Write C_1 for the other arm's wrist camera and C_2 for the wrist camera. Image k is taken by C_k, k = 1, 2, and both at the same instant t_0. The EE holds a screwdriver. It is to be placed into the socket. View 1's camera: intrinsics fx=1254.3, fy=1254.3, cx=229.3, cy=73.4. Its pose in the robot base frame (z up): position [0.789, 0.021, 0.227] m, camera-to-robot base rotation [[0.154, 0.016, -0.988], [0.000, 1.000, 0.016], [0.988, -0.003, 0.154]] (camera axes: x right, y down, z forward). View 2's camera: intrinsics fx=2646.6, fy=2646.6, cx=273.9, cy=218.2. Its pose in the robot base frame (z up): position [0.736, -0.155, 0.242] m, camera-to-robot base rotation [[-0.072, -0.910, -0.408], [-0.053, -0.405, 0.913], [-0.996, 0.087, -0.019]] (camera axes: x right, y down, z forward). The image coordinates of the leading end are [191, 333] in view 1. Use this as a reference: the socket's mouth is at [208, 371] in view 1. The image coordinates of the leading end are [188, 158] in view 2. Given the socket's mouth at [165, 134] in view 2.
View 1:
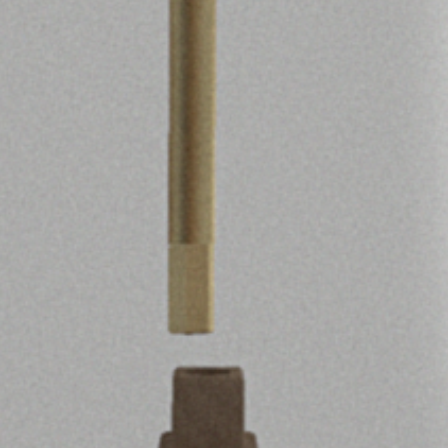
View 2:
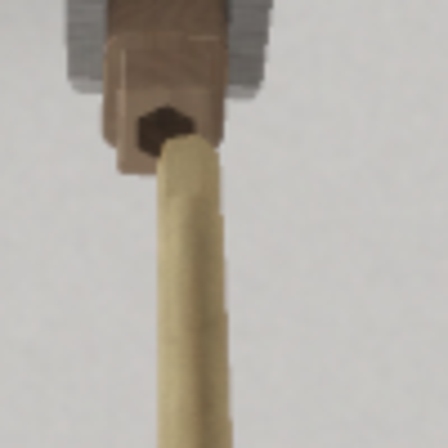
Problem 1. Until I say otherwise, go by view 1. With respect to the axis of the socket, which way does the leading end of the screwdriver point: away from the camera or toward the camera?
toward

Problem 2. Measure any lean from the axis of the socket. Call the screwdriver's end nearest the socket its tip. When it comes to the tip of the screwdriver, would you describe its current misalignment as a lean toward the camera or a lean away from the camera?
Toward

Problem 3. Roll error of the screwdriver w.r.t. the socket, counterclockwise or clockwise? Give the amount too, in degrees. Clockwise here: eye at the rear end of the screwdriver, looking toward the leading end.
clockwise, 12.7°
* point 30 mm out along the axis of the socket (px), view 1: [209, 106]
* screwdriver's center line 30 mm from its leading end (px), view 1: [192, 71]
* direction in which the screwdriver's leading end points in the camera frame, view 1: [0.00, 0.99, -0.14]
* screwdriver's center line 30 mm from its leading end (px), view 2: [193, 366]
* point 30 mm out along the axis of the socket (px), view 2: [168, 314]
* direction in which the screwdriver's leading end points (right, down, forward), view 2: [-0.04, -0.55, 0.84]
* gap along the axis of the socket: 4.2 mm
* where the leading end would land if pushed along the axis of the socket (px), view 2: [187, 135]
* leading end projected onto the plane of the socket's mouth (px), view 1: [191, 371]
